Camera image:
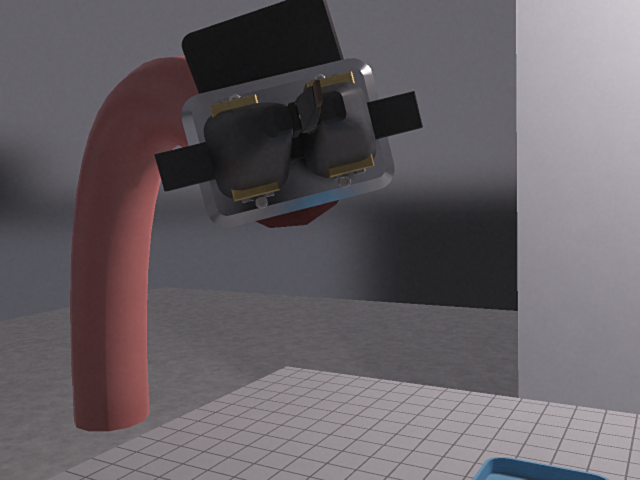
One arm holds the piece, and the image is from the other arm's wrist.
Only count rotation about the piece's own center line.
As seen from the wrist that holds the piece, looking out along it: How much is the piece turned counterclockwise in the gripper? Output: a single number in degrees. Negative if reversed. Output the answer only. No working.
5
